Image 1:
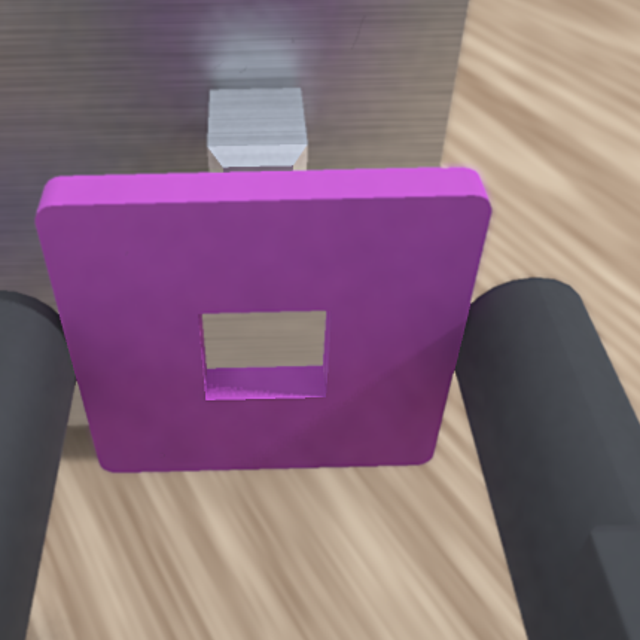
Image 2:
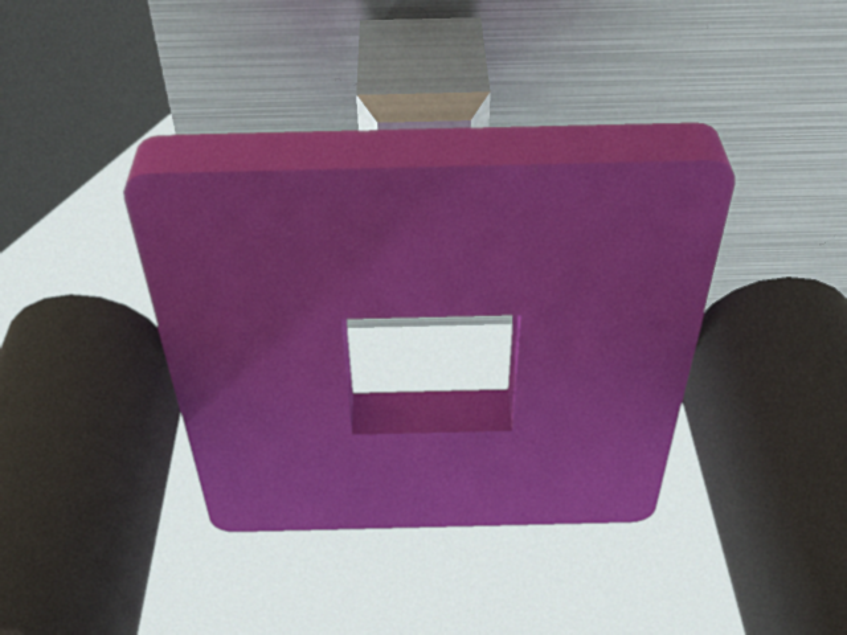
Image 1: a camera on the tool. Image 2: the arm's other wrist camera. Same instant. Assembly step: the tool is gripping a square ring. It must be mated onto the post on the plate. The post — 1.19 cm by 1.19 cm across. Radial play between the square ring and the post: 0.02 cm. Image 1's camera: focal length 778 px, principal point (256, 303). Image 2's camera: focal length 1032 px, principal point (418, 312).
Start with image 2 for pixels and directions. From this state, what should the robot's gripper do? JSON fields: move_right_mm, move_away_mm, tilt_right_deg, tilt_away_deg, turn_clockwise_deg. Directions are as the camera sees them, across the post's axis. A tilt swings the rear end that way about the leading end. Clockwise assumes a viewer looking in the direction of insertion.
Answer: {"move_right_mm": 0.1, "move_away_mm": -0.1, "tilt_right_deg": 0, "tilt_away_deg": 0, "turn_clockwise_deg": 0}
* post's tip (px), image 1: (258, 195)
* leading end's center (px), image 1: (264, 326)
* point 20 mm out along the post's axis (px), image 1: (262, 308)
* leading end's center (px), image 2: (429, 335)
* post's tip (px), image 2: (424, 160)
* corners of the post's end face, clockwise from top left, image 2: (377, 122), (471, 120), (469, 195), (380, 197)
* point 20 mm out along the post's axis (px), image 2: (430, 310)
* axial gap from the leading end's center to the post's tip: 22.7 mm
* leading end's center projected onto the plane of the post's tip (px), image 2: (423, 161)
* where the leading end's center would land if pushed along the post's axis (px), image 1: (259, 194)
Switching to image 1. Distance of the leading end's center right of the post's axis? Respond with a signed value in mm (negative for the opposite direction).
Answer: +0.1
